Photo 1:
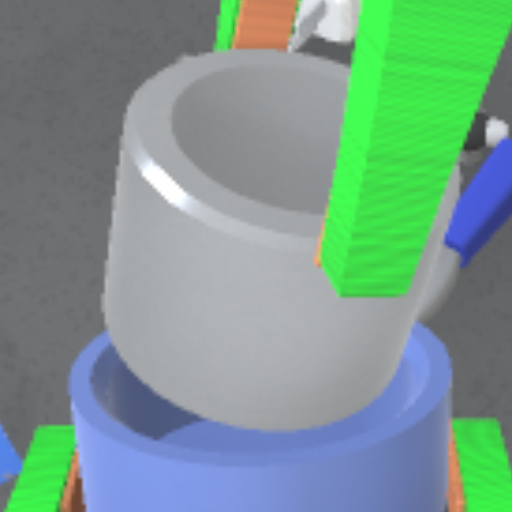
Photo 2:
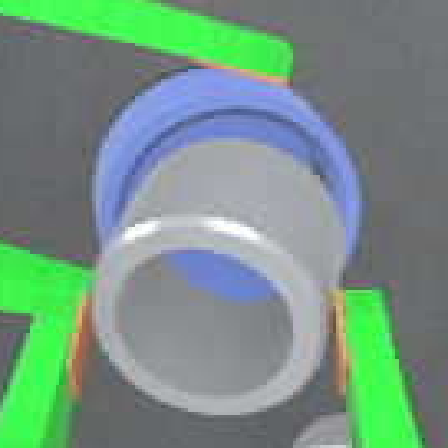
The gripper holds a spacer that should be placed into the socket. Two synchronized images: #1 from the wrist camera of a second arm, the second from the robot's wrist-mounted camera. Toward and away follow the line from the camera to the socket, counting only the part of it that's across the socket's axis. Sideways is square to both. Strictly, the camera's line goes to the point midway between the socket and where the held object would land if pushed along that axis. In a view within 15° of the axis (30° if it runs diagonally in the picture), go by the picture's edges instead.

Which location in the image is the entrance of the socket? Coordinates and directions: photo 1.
[259, 364]
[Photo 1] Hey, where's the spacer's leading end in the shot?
[254, 314]
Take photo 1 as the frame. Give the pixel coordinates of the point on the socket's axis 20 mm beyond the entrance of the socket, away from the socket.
[253, 220]
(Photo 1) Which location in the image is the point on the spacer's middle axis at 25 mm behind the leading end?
[292, 155]
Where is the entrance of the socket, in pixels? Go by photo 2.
[232, 221]
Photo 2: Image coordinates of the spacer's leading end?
[236, 235]
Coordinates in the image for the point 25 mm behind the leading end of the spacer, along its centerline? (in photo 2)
[207, 315]
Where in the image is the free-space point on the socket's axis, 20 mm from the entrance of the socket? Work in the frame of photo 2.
[252, 266]
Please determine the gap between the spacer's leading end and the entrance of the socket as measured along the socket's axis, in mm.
7.6 mm
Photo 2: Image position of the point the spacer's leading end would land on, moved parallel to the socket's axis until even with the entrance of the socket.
[229, 219]
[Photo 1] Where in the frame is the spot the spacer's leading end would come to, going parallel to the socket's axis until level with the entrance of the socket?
[257, 367]
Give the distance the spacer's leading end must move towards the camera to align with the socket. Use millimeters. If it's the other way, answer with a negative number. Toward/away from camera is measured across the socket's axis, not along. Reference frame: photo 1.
-0.6
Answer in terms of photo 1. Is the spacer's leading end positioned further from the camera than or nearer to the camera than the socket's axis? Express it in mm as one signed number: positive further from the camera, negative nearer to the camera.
-0.6
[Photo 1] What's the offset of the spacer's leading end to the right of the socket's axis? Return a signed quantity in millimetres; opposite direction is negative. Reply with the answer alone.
-0.3
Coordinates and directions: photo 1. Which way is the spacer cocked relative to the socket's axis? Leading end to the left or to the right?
left
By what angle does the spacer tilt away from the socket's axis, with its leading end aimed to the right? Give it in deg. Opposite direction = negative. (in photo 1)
-12
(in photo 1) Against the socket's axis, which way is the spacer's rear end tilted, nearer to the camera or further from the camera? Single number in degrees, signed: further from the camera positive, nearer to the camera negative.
-19
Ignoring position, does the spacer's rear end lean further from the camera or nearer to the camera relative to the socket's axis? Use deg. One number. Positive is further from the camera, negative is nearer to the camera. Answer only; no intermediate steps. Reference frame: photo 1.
-19
